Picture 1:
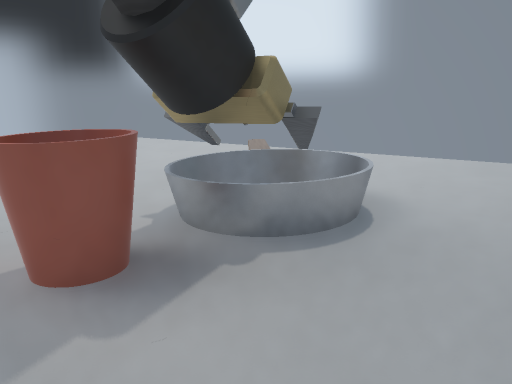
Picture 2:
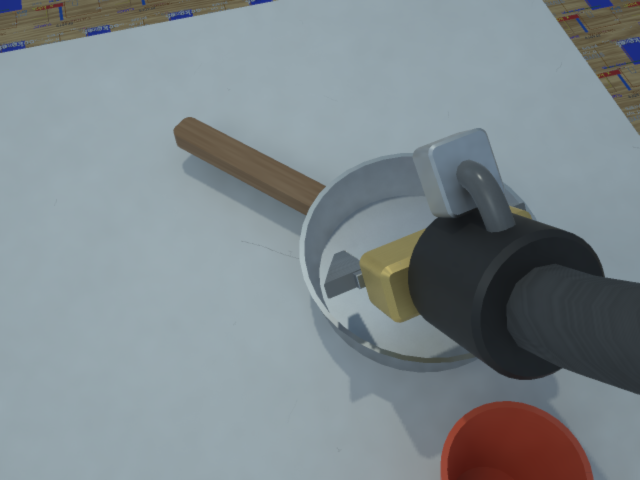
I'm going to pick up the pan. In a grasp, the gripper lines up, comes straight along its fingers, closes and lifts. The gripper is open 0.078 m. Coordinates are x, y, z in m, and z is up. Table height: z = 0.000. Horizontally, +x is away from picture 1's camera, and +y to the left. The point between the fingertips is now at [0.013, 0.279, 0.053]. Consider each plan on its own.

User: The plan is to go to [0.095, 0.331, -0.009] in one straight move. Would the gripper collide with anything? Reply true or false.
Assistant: true

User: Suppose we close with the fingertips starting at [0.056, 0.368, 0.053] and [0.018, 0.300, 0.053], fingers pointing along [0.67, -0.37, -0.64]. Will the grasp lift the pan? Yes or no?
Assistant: No
